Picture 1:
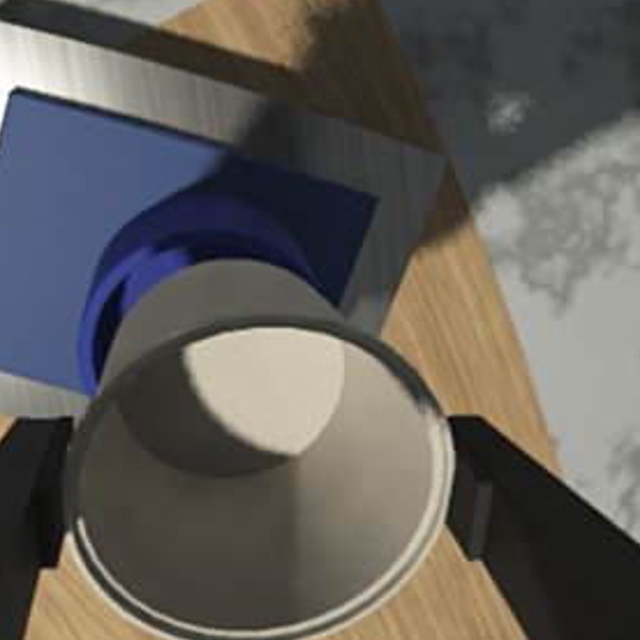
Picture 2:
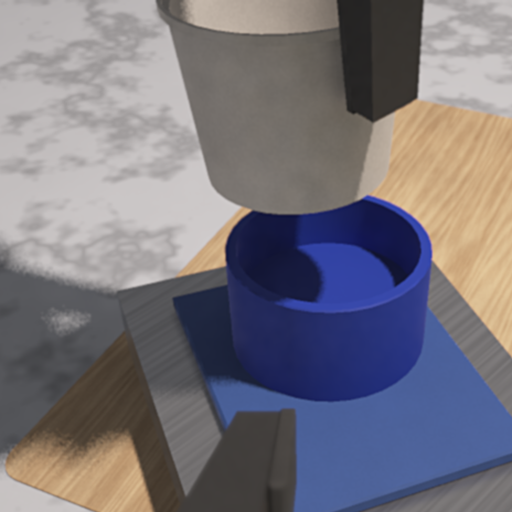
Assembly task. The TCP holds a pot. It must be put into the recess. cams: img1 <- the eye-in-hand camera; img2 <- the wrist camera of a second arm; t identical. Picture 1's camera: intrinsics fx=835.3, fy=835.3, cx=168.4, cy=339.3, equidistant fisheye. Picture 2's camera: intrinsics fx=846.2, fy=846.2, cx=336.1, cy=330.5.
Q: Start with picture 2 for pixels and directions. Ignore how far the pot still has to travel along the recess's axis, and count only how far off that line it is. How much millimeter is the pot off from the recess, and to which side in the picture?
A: 8 mm to the left

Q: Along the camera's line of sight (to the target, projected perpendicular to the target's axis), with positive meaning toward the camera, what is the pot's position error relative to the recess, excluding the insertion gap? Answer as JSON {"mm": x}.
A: {"mm": 2}

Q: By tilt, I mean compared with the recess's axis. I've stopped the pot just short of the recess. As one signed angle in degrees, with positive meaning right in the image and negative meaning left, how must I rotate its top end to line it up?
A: 2°

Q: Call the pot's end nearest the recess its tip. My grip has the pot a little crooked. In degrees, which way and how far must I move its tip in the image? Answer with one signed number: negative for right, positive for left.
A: 2°
